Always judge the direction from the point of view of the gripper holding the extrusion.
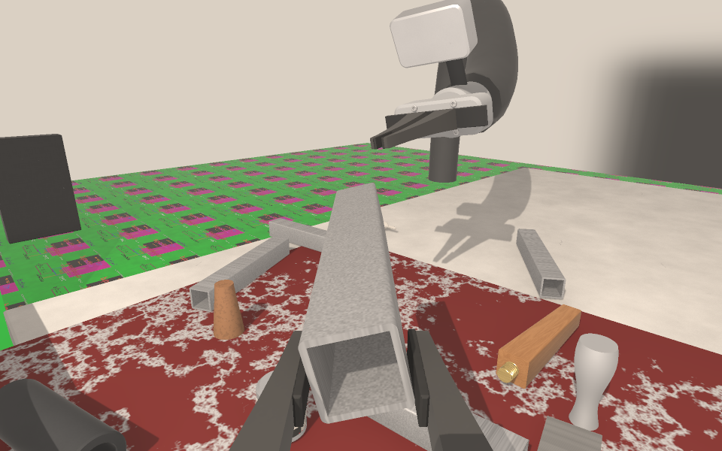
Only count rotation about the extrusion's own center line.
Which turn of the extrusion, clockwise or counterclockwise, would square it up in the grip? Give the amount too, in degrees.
13 degrees clockwise
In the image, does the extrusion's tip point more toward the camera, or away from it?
Away
